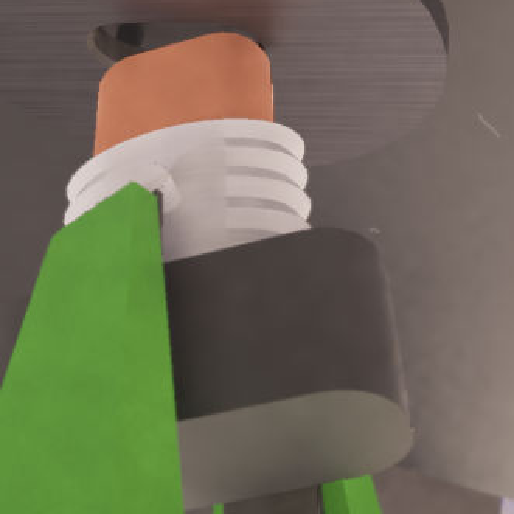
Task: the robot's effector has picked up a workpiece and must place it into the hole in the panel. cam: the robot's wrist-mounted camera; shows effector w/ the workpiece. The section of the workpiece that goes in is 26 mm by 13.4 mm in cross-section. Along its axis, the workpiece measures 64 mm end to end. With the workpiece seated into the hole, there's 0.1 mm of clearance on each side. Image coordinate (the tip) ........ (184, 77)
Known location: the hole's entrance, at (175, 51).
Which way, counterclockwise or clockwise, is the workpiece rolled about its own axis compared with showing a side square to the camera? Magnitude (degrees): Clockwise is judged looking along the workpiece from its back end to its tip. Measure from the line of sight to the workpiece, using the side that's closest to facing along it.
21° counterclockwise
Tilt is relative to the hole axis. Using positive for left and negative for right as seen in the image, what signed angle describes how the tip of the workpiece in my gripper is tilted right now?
7°
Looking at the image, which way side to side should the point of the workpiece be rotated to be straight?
Right
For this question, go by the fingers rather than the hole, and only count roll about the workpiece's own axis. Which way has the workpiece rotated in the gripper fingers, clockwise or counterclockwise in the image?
Clockwise
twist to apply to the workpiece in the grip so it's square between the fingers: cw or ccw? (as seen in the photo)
ccw
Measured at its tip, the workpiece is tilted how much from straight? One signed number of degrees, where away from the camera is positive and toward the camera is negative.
+21°
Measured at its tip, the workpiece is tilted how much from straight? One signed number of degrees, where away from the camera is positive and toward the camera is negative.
+21°
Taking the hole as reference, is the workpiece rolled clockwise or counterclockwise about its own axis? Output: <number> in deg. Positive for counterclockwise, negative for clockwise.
5
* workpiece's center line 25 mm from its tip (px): (184, 201)
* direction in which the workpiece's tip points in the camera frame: [-0.04, -0.75, 0.66]
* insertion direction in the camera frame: [0.14, -0.92, 0.37]
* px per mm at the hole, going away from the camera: 3.4
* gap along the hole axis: 0.0045 m
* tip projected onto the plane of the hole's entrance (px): (189, 51)
